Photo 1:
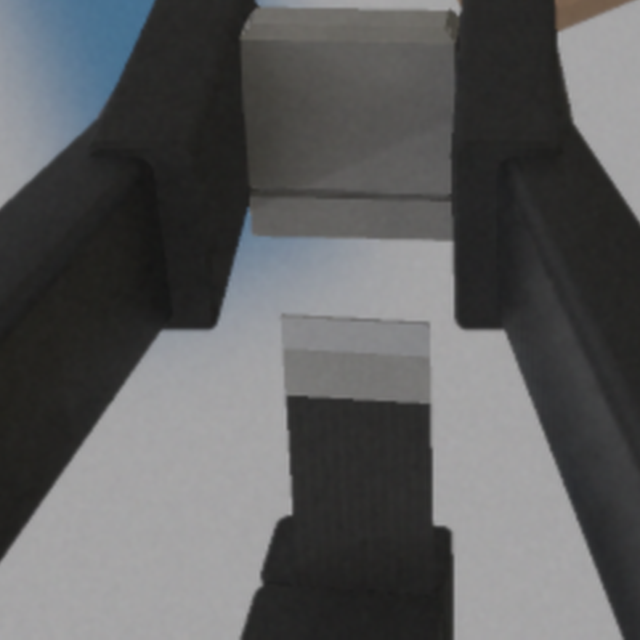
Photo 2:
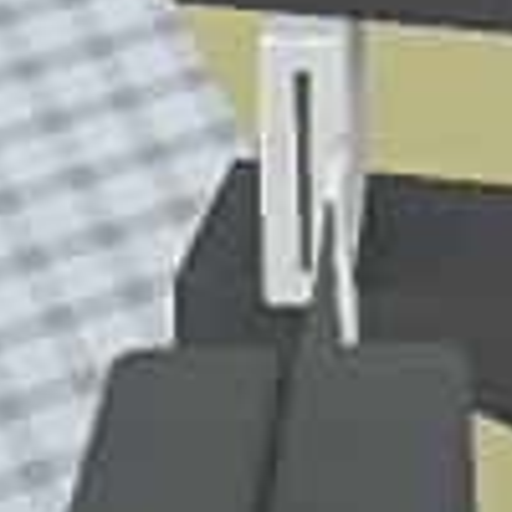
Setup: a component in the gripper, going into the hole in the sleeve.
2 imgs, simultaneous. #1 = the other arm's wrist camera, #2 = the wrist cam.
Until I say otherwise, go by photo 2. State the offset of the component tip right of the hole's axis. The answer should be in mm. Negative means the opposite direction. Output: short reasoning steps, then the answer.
Tip at (347, 235), hole at (303, 176)
Gap along the axis ≈ 9.1 mm
Pushed straight in, it lands at (356, 176)
Its miss has a component of 51.9 px right
Scale that way ≈ 13.96 px/mm
Offset = 51.9 / 13.96 = 3.7 mm
So: +3.7
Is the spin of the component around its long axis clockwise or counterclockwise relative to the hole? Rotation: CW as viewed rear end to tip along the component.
counterclockwise
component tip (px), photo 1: (355, 319)
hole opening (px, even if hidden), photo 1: (358, 223)
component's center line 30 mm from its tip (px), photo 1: (363, 544)
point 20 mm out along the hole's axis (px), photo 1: (364, 380)
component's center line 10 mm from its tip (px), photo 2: (337, 306)
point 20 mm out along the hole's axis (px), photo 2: (277, 314)
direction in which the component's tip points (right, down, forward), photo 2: [0.00, -0.44, 0.90]
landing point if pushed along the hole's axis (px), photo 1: (352, 245)
